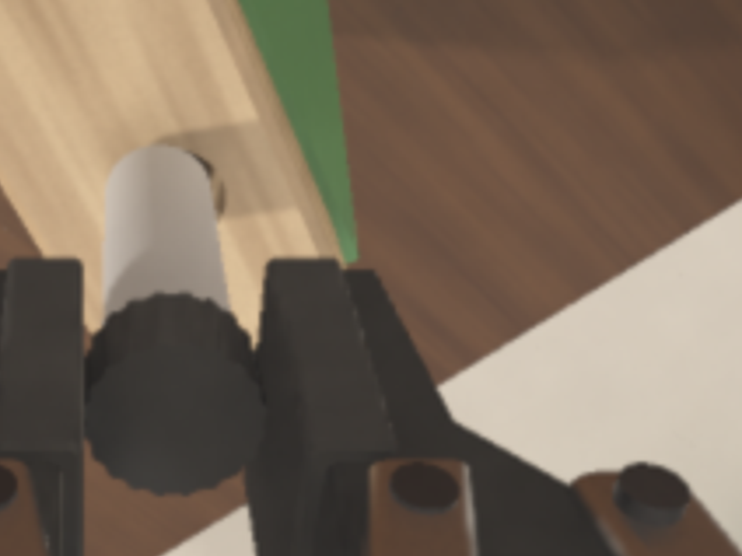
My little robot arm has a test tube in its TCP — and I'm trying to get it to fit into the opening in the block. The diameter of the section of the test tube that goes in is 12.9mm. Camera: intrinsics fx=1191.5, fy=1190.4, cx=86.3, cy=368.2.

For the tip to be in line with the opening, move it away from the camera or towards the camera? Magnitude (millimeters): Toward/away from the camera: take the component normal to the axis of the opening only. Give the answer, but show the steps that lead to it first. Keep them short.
Tip at (157, 191), opening at (166, 201)
Gap along the axis ≈ 2.6 mm
Pushed straight in, it lands at (156, 181)
Its miss has a component of 21.4 px towards the camera
Scale that way ≈ 6.94 px/mm
Offset = 21.4 / 6.94 = 3.1 mm
Answer: 3.1 mm away
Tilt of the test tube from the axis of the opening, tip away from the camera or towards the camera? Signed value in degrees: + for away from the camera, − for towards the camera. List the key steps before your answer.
Tip at (157, 191)
50 mm back along its center line: (174, 418)
If it were straight, that would be at (183, 471)
The difference has a component of 51.0 px towards the camera
At about 8.33 px/mm, that's 51.0 / 8.33 = 6.1 mm
Its back end leans asin(6.1 / 50) = 7° that way, so its tip points away from the camera
Answer: 7
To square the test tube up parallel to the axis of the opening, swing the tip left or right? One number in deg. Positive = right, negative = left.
0
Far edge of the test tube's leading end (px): (161, 234)
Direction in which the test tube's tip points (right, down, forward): [0.02, -0.52, 0.85]
